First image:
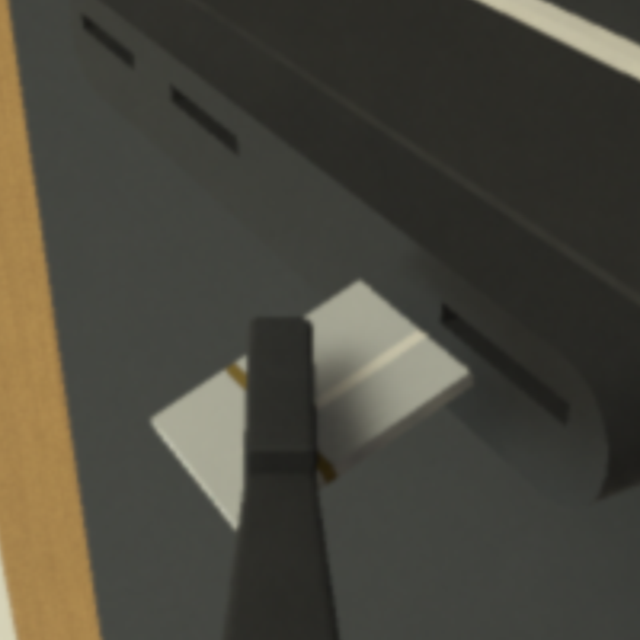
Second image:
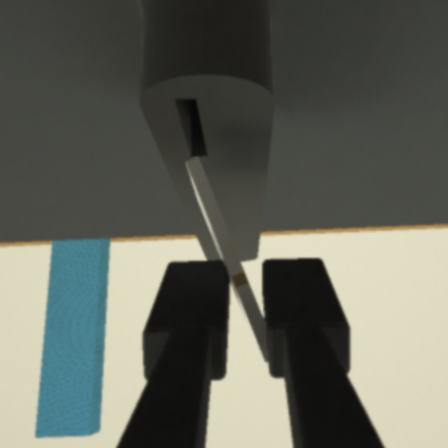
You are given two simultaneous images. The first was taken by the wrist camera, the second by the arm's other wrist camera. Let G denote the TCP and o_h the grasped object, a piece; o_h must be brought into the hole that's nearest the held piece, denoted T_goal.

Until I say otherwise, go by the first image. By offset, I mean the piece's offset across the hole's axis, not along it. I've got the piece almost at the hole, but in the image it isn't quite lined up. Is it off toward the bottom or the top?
top

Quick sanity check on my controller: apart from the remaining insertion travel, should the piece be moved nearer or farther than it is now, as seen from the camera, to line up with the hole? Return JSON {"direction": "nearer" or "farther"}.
{"direction": "nearer"}

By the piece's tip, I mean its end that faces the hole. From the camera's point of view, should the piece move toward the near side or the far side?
Toward the near side.

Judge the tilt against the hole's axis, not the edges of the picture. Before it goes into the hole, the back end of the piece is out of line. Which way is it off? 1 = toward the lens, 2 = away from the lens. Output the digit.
2

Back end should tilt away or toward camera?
toward

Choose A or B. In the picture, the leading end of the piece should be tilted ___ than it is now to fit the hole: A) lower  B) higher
A

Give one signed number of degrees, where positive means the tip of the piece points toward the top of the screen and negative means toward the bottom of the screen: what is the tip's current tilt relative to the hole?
17

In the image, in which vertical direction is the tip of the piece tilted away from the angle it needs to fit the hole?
Up
